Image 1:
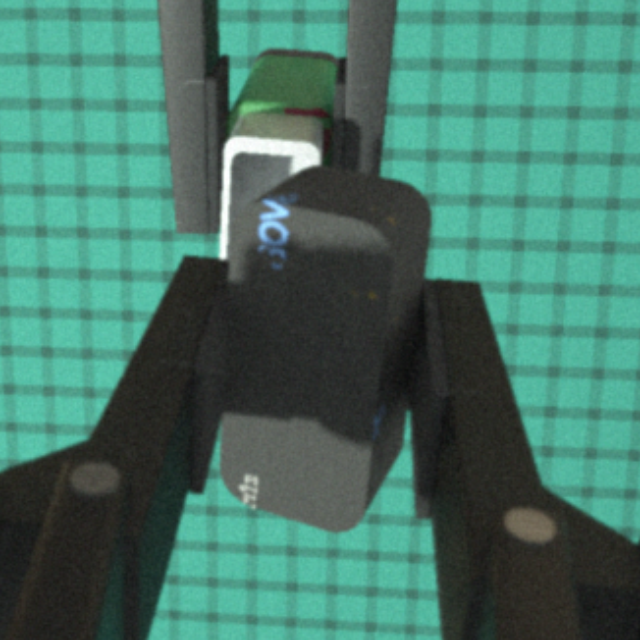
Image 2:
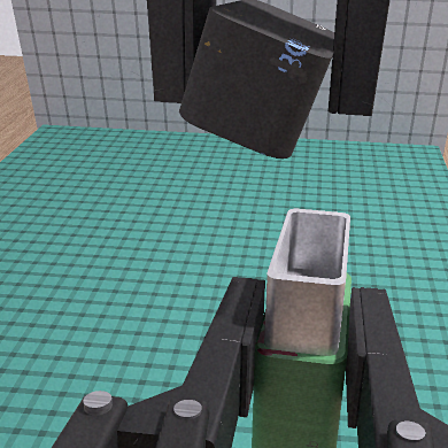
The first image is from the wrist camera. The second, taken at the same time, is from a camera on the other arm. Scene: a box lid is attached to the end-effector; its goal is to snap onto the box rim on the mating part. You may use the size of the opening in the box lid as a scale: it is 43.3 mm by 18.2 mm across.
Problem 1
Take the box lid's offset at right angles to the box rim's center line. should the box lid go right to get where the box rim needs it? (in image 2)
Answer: yes
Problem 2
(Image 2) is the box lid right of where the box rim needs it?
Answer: no
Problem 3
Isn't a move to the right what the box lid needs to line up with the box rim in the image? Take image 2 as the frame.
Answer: Yes
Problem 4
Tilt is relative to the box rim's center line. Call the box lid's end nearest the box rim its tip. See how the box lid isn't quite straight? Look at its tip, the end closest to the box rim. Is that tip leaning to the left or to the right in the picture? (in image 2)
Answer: Left
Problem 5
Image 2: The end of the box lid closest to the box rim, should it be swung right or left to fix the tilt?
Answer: It should be swung right.
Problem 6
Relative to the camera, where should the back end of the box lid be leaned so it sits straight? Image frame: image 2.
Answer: Away from the camera
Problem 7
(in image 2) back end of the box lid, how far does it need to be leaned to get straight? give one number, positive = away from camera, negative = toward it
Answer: +2°
